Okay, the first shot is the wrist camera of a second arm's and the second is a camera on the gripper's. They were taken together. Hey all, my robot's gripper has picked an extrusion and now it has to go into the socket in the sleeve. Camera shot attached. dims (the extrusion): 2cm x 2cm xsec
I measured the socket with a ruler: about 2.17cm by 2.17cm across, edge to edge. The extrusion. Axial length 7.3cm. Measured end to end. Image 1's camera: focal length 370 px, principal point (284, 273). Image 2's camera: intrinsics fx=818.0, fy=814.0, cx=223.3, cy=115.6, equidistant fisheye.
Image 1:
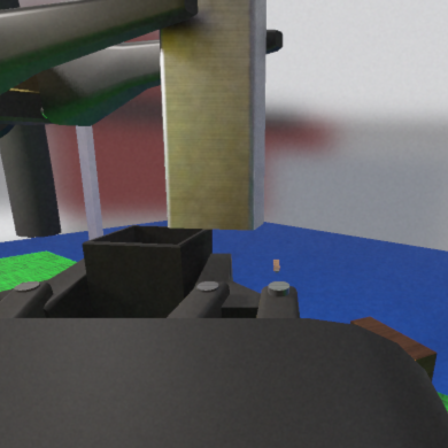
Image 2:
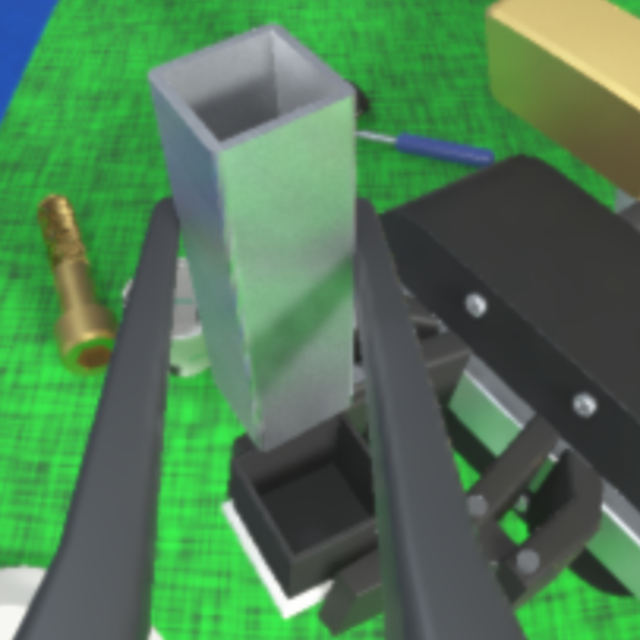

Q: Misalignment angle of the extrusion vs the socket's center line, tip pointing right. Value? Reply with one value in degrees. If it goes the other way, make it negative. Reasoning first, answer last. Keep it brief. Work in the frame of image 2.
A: Tip at (281, 390)
50 mm back along its center line: (262, 209)
If it were straight, that would be at (286, 200)
The difference has a component of 23.1 px left
At about 6.93 px/mm, that's 23.1 / 6.93 = 3.3 mm
Its back end leans asin(3.3 / 50) = 4° that way, so its tip points right
Final answer: 4
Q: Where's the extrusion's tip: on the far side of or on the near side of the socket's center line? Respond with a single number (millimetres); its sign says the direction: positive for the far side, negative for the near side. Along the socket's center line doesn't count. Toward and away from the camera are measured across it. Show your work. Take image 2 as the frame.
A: Image 2: tip at (281, 390), socket at (318, 481)
Image 1: tip at (220, 224), socket at (153, 234)
Let g be the gap along the axis, d the offset away from image 2's camera, and s the offset to the right in image 2
s ≈ -8.0 mm
In image 2 it looks 16.7 mm out along the axis: 0.45 g + 0.89 d + 0.05 s = 16.7
In image 1 it looks 1.4 mm out along the axis: 0.98 g - 0.16 d - 0.1 s = 1.4
Solving: g = 3.5 mm, d = 17.5 mm
Final answer: 17.5
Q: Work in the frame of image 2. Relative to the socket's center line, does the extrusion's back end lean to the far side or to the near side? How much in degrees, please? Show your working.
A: Tip at (281, 390)
50 mm back along its center line: (262, 209)
If it were straight, that would be at (286, 200)
The difference has a component of 8.7 px to the near side
At about 4.77 px/mm, that's 8.7 / 4.77 = 1.8 mm
Its back end leans asin(1.8 / 50) = 2° that way, so its tip points to the far side
Final answer: 2 degrees to the near side
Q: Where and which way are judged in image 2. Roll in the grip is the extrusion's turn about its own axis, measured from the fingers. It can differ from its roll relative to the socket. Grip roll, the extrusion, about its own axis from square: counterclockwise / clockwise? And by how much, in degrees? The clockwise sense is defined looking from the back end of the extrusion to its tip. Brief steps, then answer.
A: Across its tip, its midline runs from (235, 414) to (326, 366)
Square in the fingers, that would run from (229, 393) to (334, 387)
So it's rolled about 29° counterclockwise
Final answer: 29 degrees counterclockwise
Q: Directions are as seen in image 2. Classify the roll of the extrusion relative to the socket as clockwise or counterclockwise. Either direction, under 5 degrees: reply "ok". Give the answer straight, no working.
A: ok
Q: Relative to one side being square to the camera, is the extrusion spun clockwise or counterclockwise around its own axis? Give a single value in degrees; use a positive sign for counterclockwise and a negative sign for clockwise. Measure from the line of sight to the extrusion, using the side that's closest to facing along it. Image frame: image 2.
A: 25
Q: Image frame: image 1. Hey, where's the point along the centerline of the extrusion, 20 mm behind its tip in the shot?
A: (218, 140)
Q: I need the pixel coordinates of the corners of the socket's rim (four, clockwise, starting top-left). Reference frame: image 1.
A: (89, 241), (134, 225), (205, 228), (177, 244)
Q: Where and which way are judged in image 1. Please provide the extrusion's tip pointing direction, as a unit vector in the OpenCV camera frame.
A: [-0.02, 0.97, 0.22]
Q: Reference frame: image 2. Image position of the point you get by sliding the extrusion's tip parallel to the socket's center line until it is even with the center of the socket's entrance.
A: (281, 400)
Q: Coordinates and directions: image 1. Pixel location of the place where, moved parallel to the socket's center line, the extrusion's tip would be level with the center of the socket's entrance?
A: (220, 238)
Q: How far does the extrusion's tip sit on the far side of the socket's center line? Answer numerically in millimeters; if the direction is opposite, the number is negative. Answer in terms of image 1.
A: -9.2
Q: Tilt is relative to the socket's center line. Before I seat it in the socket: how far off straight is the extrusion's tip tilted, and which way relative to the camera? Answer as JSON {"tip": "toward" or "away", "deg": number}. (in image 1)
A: {"tip": "toward", "deg": 4}
